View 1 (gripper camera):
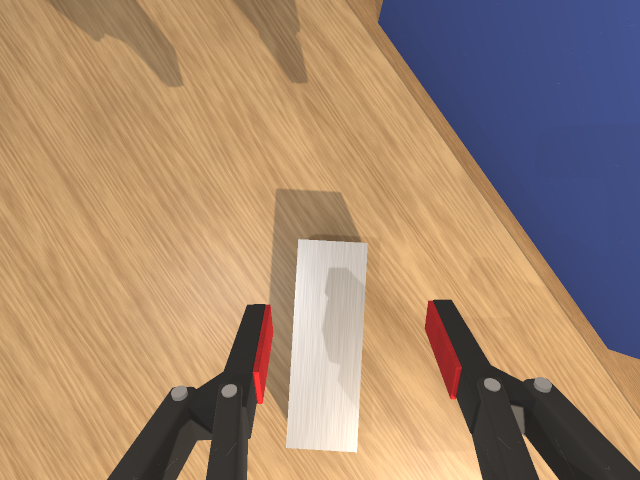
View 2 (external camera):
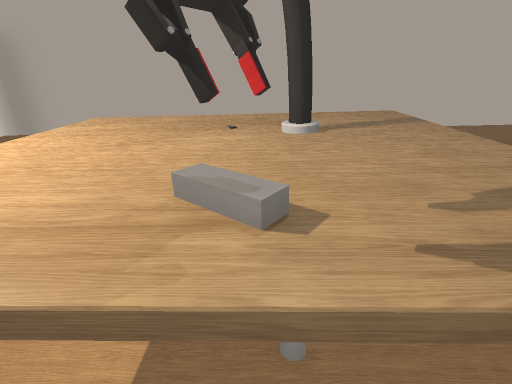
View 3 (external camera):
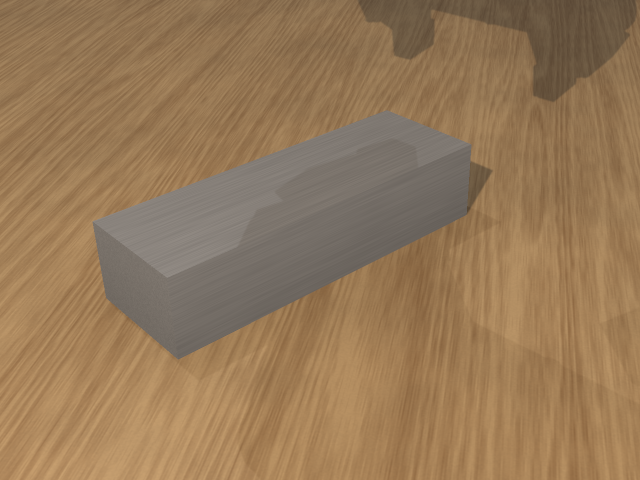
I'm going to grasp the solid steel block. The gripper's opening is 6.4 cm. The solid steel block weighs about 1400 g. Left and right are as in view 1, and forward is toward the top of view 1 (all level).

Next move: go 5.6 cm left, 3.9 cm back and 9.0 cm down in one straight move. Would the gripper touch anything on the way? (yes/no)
yes
